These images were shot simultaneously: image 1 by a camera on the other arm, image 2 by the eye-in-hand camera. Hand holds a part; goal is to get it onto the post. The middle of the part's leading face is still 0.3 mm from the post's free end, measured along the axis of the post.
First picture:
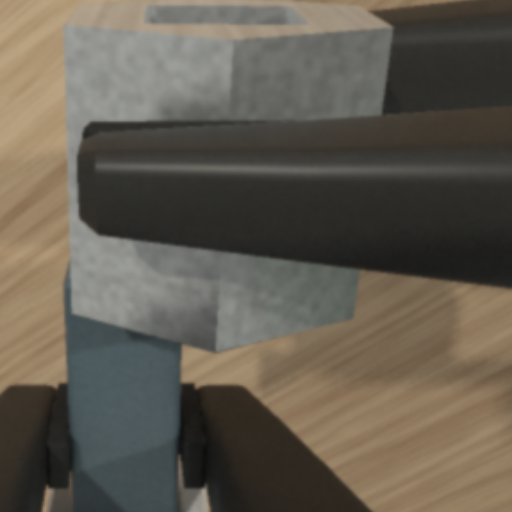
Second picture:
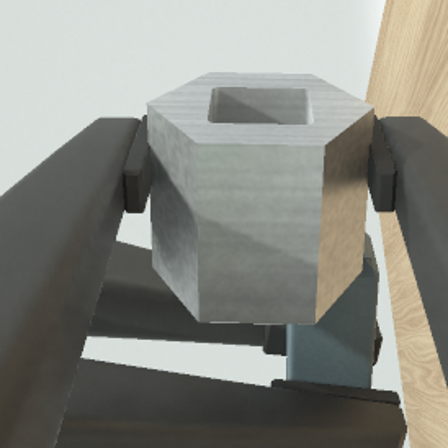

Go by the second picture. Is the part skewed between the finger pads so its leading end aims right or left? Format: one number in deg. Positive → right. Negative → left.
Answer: -1
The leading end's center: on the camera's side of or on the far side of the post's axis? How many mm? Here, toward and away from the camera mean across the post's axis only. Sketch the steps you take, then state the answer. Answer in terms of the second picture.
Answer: The second picture: leading end at (257, 270), post at (333, 242)
The first picture: leading end at (208, 287), post at (125, 248)
Let g be the gap along the axis, d the offset away from the second picture's camera, and s the offset to the right in the second picture
s ≈ -10.9 mm
In the second picture it looks -4.5 mm out along the axis: 0.87 g + 0.49 d + 0.02 s = -4.5
In the first picture it looks 8.2 mm across the axis (right is positive): -1.0 d + 0.1 s = 8.2
Solving: g = 0.3 mm, d = -9.3 mm
Answer: 9.3 mm to the camera's side
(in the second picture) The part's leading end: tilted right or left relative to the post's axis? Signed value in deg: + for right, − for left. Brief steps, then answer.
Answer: Leading end at (257, 270)
20 mm back along its center line: (259, 139)
If it were straight, that would be at (258, 138)
The difference has a component of 1.9 px right
At about 7.62 px/mm, that's 1.9 / 7.62 = 0.2 mm
Its back end leans asin(0.2 / 20) = 1° that way, so its leading end points left
Answer: -1
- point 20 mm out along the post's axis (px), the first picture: (123, 55)
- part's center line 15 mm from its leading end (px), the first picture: (216, 132)
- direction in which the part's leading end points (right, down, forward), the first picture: [0.00, 0.87, 0.49]
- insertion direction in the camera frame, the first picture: [0.01, 0.87, 0.50]
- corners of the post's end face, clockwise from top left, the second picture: (296, 225), (364, 225), (372, 260), (299, 260)
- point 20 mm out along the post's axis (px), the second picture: (338, 117)
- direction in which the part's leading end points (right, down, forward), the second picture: [-0.02, 0.92, 0.39]
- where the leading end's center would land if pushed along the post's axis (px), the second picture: (257, 272)
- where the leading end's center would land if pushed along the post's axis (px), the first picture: (208, 291)
